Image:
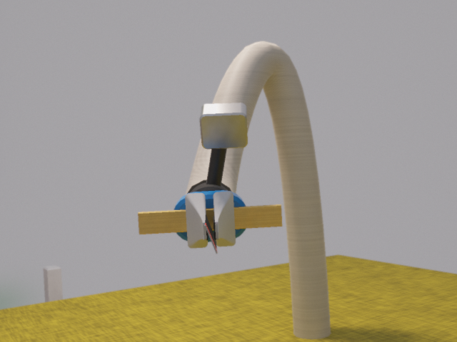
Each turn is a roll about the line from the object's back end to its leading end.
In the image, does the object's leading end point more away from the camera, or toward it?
Toward
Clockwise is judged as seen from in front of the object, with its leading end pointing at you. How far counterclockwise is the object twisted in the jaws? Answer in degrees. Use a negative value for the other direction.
19
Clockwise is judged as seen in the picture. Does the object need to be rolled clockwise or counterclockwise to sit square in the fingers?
Clockwise
